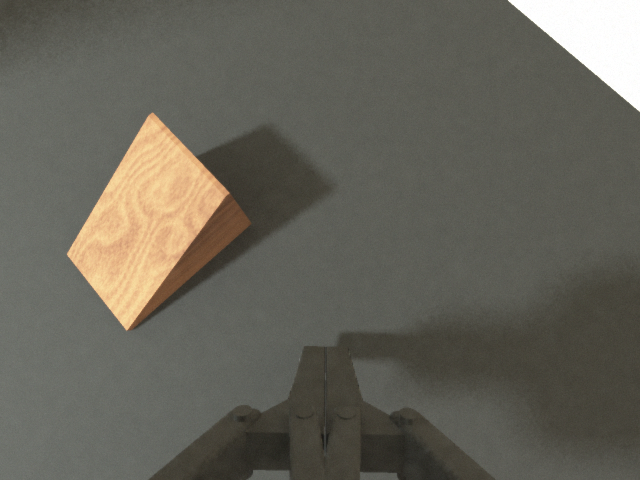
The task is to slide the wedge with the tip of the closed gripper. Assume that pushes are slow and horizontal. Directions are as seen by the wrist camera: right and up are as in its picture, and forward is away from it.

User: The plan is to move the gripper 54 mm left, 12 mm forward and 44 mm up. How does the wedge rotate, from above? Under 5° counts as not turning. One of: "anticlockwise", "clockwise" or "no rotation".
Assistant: no rotation

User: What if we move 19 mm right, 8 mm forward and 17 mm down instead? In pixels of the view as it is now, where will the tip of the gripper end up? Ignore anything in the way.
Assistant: (372, 394)
